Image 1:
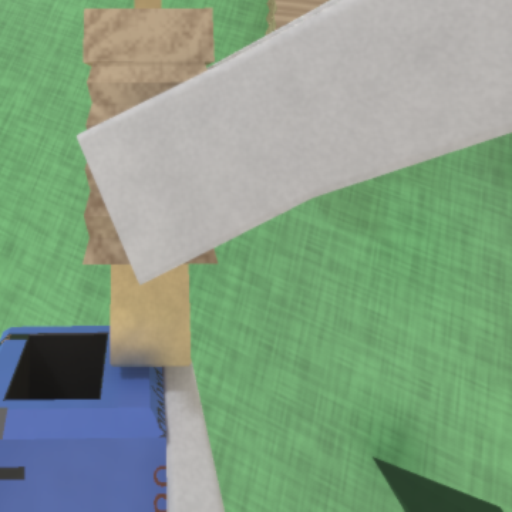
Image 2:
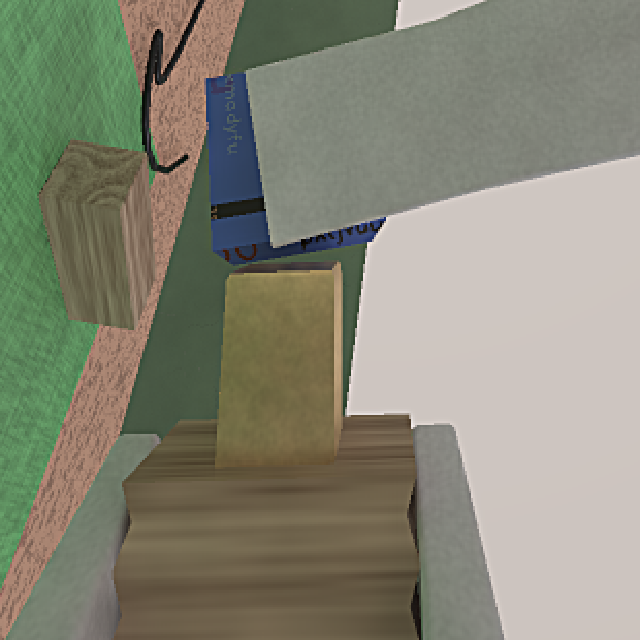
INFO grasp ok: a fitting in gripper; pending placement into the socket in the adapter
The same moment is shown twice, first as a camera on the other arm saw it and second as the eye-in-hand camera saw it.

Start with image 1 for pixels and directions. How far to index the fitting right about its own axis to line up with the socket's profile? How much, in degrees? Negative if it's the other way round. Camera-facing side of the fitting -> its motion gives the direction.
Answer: 0

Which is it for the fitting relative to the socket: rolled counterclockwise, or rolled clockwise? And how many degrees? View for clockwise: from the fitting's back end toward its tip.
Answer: 0 deg

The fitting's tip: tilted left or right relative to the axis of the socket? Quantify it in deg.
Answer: 1 deg left

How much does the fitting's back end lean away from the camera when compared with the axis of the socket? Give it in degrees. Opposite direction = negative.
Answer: 7

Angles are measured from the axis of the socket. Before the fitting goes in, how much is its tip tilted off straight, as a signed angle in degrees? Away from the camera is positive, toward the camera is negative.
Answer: -7°

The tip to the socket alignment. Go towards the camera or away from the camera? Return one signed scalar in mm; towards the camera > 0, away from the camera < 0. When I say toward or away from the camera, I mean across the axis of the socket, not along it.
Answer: 0.9

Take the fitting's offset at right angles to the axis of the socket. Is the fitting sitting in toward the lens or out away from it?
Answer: out
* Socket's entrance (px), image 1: (61, 362)
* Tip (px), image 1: (149, 344)
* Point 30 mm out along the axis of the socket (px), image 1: (61, 187)
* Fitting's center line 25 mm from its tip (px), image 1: (148, 197)
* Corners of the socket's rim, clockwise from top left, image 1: (29, 334), (107, 333), (99, 398), (4, 399)
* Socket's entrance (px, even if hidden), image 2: (315, 244)
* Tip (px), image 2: (288, 266)
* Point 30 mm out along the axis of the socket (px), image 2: (340, 487)
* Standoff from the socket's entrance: 1.2 mm
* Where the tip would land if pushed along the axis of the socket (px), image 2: (287, 256)
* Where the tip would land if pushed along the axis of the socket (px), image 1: (150, 351)

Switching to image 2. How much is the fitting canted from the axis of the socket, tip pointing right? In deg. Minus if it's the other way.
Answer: 7

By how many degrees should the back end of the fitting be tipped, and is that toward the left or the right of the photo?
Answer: 7°, toward the right.
